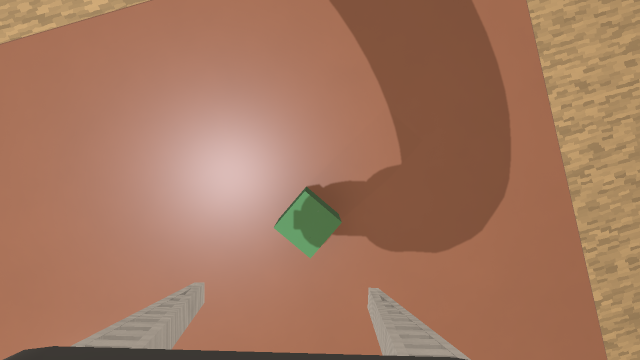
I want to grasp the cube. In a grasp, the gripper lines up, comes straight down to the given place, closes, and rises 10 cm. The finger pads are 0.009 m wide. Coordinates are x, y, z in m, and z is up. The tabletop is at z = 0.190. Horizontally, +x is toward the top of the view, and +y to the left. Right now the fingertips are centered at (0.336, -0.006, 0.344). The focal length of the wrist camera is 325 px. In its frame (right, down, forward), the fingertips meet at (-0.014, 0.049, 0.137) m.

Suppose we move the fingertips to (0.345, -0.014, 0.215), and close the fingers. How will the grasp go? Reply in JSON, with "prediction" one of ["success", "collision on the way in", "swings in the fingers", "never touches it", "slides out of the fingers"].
{"prediction": "success"}

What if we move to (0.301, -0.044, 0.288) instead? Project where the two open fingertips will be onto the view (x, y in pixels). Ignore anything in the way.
(301, 310) and (415, 313)

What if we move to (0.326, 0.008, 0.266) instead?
(225, 257) and (329, 261)

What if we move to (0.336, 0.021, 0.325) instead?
(161, 275) and (305, 280)

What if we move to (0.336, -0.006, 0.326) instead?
(217, 276) and (362, 281)
